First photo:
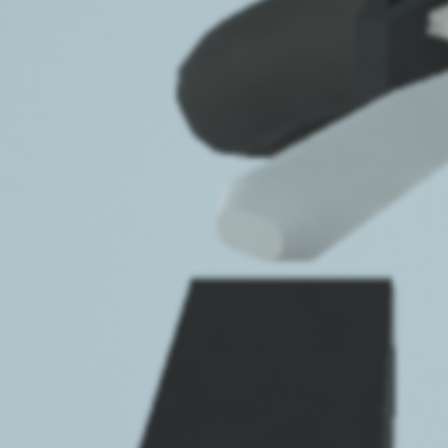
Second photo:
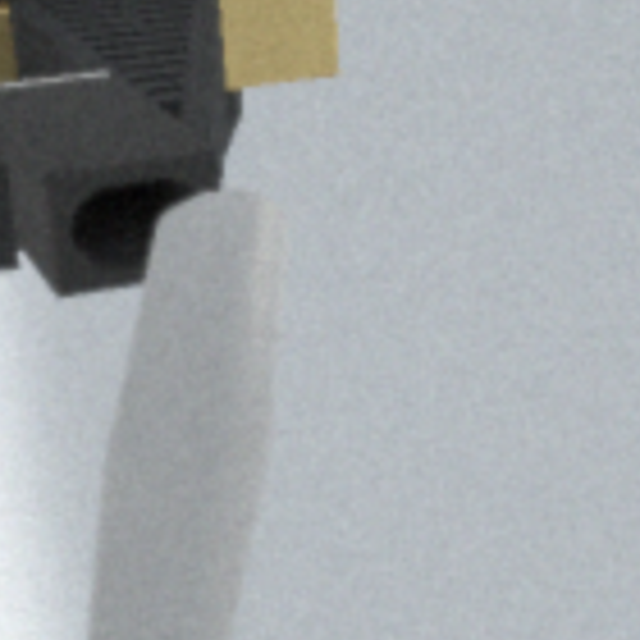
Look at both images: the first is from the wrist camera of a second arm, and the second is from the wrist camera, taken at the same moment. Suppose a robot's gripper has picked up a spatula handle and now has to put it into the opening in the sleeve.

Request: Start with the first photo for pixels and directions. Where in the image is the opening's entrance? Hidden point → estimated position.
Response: (297, 333)

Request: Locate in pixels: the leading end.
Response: (249, 234)

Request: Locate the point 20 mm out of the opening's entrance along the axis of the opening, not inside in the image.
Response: (319, 203)

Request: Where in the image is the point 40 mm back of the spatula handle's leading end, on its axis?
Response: (439, 115)

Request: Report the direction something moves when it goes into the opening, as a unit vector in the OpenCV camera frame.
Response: [0.00, 0.56, -0.83]

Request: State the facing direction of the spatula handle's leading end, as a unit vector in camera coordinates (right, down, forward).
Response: [-0.38, 0.37, -0.85]

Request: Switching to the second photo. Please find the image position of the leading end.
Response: (225, 211)

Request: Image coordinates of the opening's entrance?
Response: (139, 225)

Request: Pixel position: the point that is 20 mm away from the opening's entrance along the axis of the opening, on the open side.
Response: (210, 293)

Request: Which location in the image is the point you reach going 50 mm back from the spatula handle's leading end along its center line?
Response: (161, 623)

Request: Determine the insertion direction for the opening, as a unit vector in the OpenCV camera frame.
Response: [-0.38, -0.37, 0.85]

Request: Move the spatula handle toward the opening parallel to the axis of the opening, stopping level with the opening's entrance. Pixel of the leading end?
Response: (190, 183)

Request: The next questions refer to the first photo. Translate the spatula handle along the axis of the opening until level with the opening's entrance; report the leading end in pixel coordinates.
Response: (232, 301)

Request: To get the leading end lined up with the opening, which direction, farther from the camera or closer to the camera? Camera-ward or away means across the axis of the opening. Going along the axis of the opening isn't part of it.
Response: farther

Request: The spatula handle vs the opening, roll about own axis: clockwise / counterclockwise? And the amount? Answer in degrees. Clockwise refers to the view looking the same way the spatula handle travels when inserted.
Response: counterclockwise, 10.6 degrees

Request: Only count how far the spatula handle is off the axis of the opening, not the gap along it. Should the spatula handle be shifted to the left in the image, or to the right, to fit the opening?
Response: It should be shifted to the right.

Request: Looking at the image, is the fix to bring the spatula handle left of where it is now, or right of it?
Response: The fix is to bring it right.

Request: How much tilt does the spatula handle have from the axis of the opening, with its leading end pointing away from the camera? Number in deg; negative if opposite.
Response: -4.6

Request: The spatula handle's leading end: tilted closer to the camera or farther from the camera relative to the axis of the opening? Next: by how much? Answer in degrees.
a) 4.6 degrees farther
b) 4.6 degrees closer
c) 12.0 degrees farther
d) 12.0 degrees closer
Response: b

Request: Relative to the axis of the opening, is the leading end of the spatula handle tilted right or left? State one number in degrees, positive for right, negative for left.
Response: -24.1

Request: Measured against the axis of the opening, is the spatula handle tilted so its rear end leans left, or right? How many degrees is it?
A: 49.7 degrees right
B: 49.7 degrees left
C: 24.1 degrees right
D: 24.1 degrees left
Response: C

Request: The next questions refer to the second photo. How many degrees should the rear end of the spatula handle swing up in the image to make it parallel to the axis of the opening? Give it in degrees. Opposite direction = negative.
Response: 10.9

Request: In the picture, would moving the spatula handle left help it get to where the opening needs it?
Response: Yes

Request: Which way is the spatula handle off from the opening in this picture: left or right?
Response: right
